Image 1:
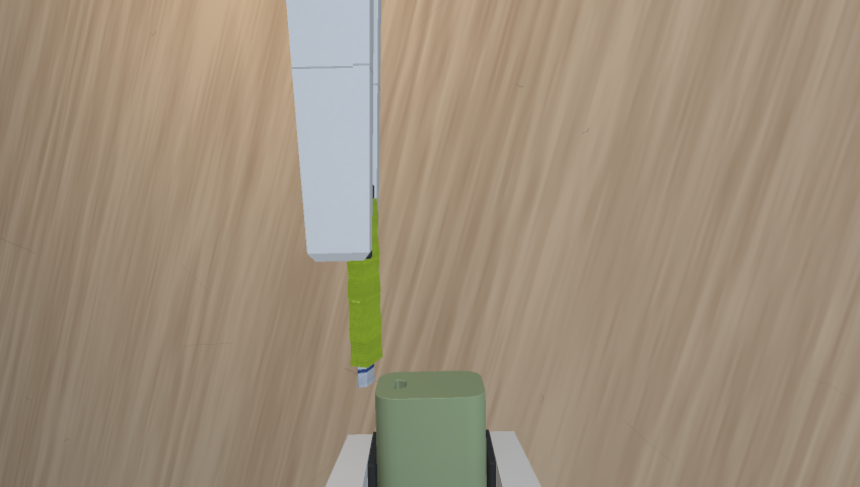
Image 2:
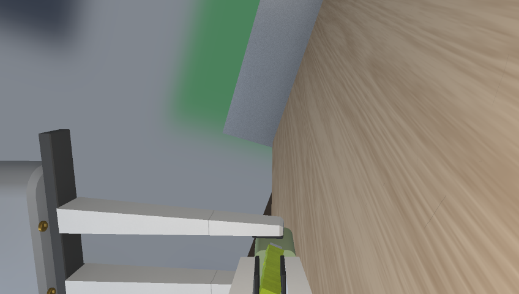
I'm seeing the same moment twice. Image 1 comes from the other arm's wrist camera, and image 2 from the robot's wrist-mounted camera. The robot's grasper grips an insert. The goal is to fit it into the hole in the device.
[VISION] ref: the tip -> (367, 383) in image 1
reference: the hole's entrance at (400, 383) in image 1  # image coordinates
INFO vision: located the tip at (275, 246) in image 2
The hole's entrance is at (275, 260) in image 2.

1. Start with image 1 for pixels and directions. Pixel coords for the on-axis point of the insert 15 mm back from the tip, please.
(365, 312)
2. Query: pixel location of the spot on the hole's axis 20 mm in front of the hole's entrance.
(398, 287)
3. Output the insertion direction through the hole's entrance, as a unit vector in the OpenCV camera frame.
[0.02, 1.00, 0.08]
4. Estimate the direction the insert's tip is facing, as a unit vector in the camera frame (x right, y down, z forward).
[0.02, 0.99, 0.15]
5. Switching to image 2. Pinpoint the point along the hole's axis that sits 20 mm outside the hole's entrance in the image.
(277, 285)
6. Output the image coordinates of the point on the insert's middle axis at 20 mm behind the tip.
(272, 269)
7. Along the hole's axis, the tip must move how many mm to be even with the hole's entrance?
0 mm
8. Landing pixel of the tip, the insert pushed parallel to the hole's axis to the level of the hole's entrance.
(275, 245)
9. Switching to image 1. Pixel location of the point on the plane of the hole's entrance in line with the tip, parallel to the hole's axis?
(367, 384)
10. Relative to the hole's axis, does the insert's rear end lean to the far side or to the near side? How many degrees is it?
4.3 degrees to the near side
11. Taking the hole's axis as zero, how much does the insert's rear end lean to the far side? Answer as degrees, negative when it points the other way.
-4.3
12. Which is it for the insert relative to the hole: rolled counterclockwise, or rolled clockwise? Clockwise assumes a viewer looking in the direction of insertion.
Clockwise
